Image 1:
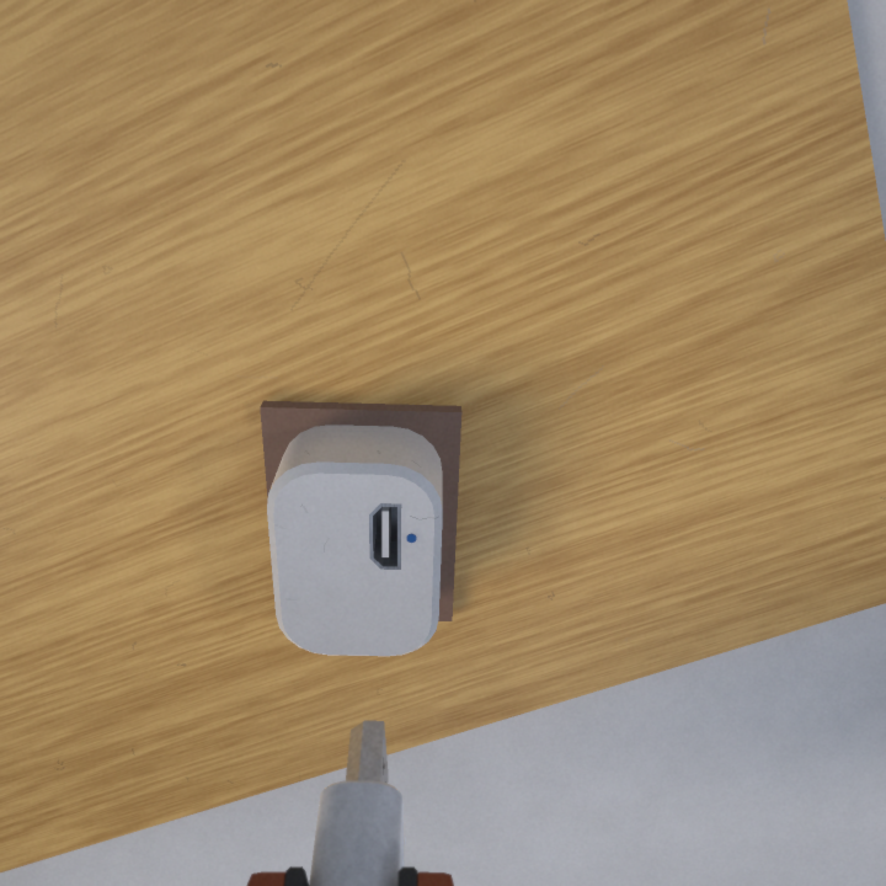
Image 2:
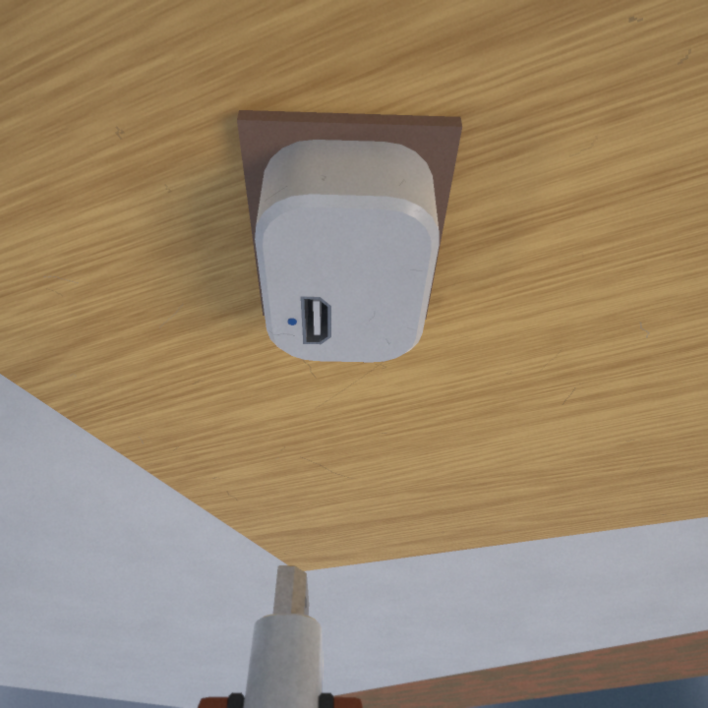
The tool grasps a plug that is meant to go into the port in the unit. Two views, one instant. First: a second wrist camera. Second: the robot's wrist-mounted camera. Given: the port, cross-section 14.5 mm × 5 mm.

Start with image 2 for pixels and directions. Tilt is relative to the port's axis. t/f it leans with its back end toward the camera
true
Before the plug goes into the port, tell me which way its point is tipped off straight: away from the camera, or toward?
Away
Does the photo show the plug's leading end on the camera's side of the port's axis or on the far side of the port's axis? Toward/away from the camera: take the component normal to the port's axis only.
Far side
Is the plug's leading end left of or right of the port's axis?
Left
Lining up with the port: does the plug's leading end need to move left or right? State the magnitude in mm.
1 mm right
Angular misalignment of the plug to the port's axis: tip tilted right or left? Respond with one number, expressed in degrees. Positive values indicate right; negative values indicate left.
1
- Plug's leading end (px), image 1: (369, 747)
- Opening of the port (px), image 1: (385, 537)
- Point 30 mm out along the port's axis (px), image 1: (374, 638)
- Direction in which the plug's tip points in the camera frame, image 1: [0.00, -0.64, 0.77]
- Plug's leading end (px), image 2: (294, 587)
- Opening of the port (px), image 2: (316, 321)
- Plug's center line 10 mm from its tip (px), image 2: (289, 648)
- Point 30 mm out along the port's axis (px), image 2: (309, 443)
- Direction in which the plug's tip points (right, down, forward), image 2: [0.00, -0.64, 0.77]
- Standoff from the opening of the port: 55 mm
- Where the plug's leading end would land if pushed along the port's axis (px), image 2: (310, 331)
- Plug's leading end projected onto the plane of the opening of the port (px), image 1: (392, 523)
